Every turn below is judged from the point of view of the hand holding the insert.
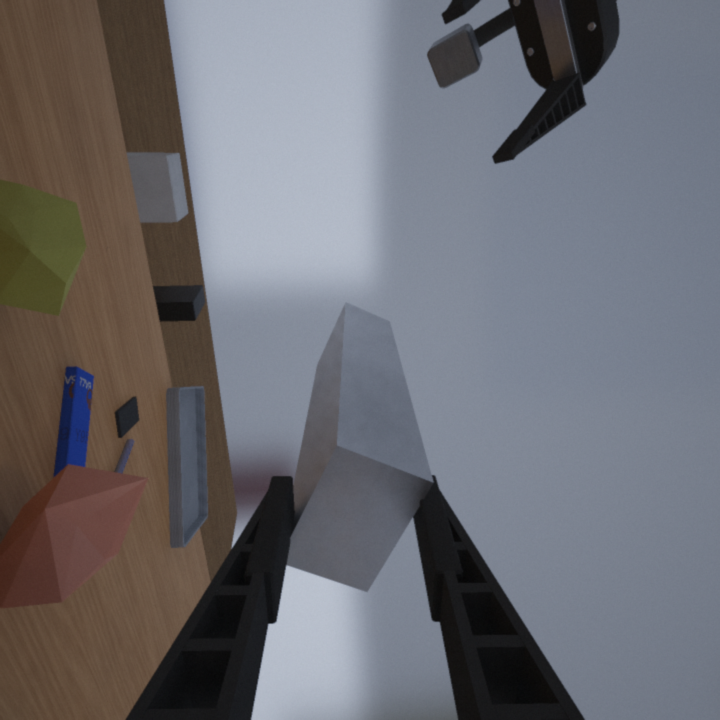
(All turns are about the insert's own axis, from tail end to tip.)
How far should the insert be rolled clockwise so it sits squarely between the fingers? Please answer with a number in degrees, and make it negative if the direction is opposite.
-24
